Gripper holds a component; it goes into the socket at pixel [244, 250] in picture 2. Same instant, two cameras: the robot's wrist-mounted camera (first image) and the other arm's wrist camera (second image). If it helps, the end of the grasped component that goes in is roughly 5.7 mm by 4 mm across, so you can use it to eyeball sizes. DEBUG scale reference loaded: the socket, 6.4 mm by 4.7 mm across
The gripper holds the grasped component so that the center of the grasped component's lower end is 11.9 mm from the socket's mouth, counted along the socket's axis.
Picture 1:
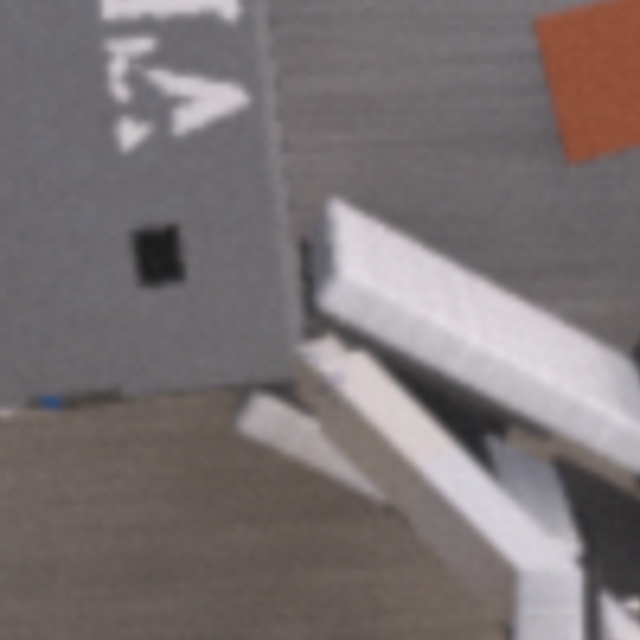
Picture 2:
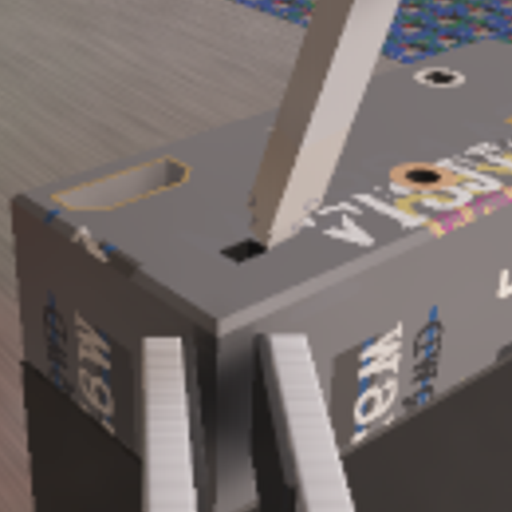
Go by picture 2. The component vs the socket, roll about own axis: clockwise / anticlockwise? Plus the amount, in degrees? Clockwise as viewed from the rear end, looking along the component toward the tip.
Hard to tell from this view: somewhere between 17° clockwise and 11° anticlockwise. A closer look or another angle would help.
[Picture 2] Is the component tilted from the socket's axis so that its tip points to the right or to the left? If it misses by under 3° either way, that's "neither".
left
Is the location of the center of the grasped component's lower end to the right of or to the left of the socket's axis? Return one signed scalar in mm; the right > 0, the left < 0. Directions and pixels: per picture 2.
4.1
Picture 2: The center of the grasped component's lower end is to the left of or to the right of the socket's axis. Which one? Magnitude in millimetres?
4.1 mm right
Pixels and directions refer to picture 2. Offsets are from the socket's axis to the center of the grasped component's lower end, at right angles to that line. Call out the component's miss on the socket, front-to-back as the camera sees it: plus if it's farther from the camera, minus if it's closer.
-15.9 mm
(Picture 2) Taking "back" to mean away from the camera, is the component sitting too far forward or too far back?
too far forward
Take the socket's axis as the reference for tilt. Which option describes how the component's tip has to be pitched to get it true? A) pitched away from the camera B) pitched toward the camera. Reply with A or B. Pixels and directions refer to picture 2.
B
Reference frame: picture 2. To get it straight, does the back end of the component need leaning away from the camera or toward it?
Away from the camera
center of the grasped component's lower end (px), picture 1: (313, 364)
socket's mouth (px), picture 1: (158, 256)
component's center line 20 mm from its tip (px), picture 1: (425, 477)
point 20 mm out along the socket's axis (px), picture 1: (156, 349)
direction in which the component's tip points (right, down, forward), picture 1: [-0.58, -0.53, 0.62]
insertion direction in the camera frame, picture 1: [-0.16, -0.49, 0.86]
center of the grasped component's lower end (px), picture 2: (273, 230)
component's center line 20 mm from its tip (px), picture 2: (309, 133)
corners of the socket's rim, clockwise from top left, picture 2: (217, 250), (249, 238), (270, 249), (238, 262)
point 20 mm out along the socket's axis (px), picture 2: (247, 127)
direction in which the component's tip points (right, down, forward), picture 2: [-0.08, 0.57, 0.82]
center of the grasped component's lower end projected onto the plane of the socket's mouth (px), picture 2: (270, 307)
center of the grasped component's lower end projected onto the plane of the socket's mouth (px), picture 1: (305, 309)
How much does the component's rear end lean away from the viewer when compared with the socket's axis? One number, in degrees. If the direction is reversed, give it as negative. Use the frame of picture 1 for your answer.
10
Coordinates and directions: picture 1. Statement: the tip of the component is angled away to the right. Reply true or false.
false
